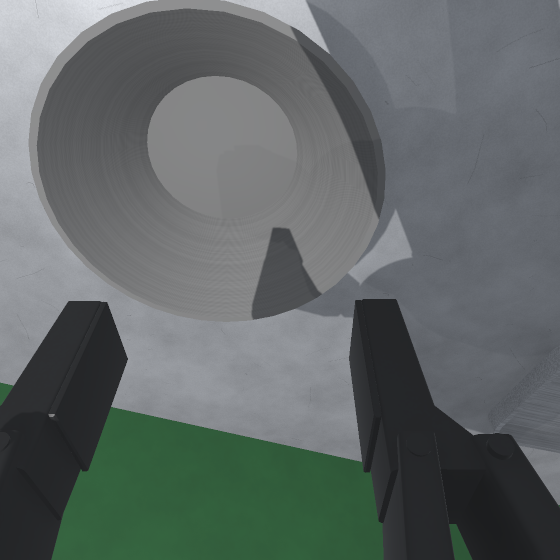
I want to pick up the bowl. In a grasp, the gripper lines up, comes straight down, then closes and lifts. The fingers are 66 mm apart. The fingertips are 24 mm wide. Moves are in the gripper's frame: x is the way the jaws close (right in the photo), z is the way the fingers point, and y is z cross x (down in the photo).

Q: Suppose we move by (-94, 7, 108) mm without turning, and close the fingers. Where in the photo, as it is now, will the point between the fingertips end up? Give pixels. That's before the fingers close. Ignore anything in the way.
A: (62, 178)

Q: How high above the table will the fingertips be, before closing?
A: 45 mm

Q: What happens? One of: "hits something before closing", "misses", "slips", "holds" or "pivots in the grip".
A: pivots in the grip

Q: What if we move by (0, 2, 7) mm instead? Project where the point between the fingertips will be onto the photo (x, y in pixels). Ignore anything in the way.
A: (237, 317)

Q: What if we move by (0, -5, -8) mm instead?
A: (229, 339)
